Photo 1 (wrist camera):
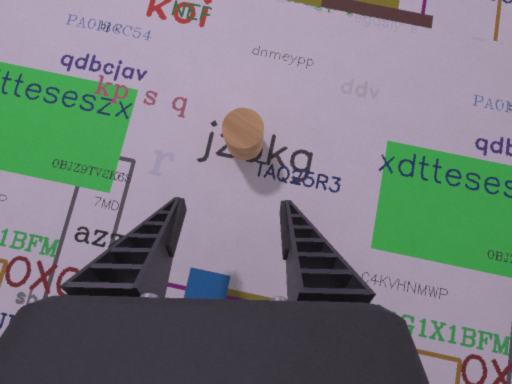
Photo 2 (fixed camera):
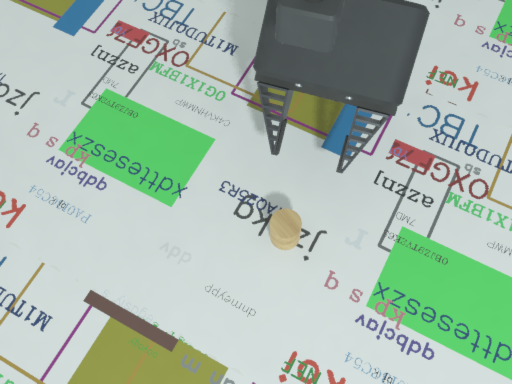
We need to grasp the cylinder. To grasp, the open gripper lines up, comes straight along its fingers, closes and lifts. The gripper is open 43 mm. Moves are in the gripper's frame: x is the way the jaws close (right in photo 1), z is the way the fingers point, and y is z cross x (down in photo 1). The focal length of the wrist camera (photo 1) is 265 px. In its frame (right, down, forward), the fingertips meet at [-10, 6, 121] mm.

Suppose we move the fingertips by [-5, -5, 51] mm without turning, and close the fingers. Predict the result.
It's held firmly, and lifts cleanly.
